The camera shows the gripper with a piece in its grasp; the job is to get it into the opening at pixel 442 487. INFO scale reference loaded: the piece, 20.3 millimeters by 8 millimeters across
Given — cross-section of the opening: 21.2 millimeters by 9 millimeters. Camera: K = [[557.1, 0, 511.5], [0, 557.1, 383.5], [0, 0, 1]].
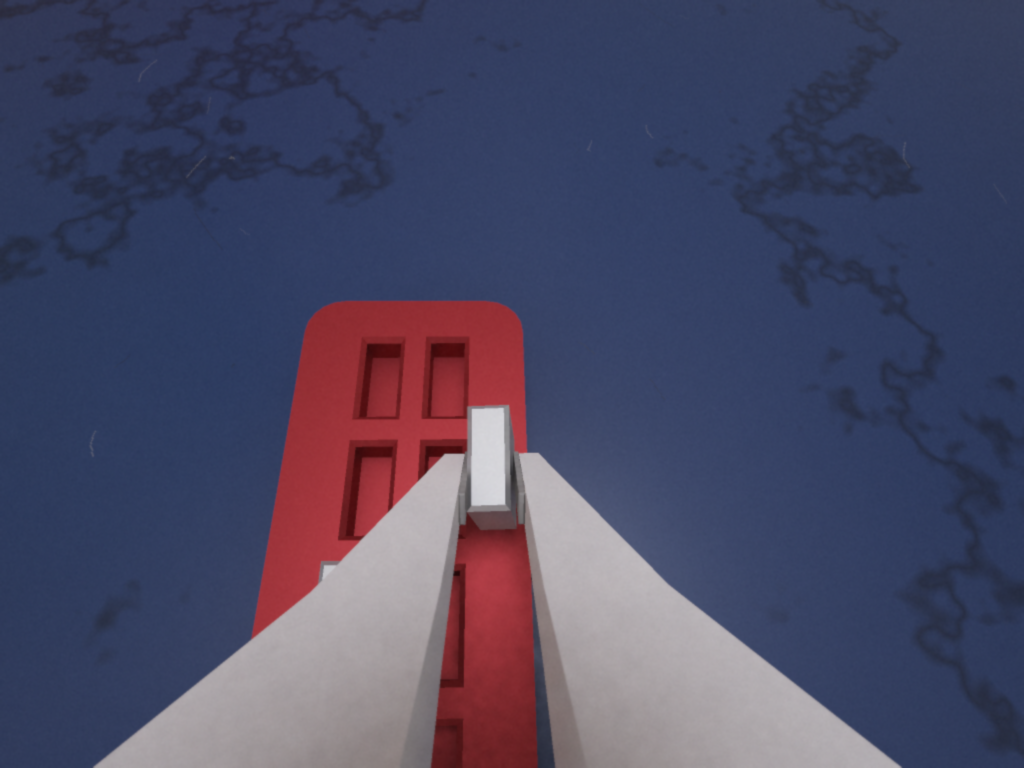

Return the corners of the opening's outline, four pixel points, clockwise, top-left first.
[425, 444], [462, 444], [460, 533], [420, 533]
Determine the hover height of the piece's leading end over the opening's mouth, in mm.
2 mm
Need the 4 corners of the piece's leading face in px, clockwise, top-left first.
[484, 446], [510, 445], [512, 525], [485, 526]
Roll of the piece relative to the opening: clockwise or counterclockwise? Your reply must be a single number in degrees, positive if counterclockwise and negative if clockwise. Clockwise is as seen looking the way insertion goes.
0
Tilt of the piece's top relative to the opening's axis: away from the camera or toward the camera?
toward
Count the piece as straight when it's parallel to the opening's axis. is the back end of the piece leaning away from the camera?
no
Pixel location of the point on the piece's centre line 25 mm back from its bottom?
[488, 457]
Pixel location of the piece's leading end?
[498, 484]
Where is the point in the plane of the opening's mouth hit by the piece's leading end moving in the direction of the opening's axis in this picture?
[498, 487]
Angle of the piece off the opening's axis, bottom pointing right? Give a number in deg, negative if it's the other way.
+5
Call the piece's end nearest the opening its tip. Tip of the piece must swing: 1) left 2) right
1
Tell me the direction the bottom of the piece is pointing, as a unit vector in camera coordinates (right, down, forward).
[0.05, 0.38, 0.93]
